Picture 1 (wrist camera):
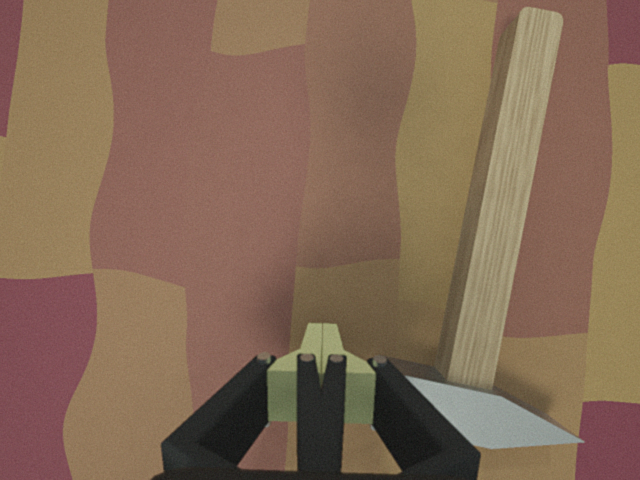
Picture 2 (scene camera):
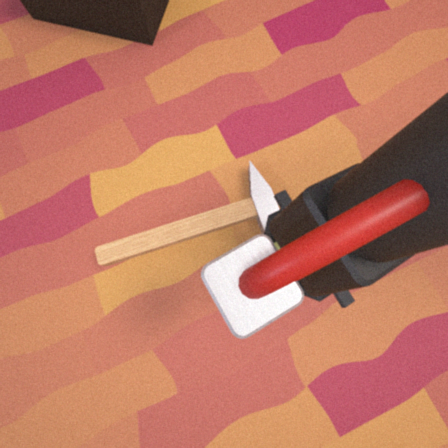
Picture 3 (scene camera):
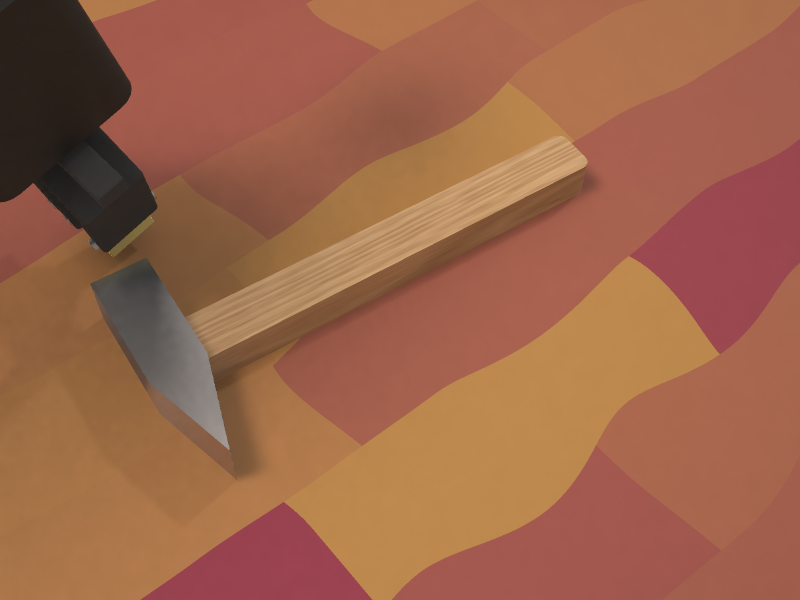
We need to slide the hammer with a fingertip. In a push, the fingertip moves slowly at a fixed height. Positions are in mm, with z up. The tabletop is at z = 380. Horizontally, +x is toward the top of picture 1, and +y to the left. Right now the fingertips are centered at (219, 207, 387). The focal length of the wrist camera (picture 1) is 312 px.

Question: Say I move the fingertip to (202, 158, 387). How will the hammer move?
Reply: It slides, and turns counterclockwise by about 20° (seen from above).

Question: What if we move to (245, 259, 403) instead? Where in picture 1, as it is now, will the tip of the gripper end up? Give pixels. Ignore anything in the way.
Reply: (195, 289)

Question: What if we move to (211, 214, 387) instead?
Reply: (308, 361)

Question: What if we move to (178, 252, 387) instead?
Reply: (223, 435)

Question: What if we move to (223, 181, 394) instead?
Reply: (382, 338)

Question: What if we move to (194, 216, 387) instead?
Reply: (302, 397)

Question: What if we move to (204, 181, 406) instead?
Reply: (388, 395)
